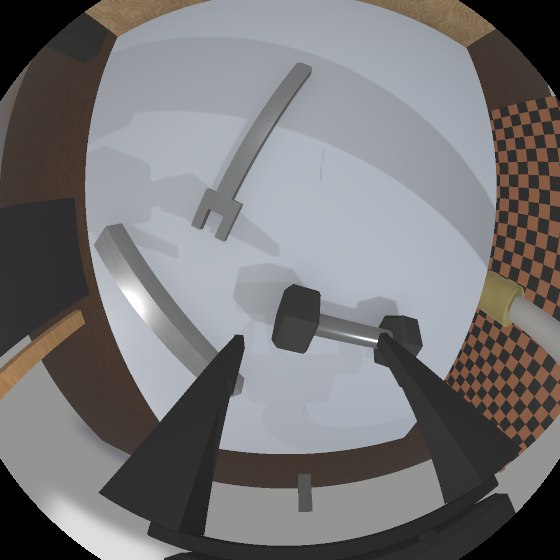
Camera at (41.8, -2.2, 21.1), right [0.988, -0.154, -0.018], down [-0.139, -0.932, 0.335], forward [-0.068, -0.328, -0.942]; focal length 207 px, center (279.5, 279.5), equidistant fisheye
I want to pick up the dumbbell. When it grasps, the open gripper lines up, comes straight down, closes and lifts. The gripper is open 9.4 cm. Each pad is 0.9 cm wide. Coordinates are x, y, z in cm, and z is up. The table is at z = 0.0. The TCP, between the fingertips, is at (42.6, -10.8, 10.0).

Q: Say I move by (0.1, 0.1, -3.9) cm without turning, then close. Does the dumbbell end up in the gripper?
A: No

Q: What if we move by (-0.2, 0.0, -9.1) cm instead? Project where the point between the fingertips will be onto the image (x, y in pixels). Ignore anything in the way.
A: (300, 291)

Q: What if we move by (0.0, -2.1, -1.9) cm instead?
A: (313, 348)
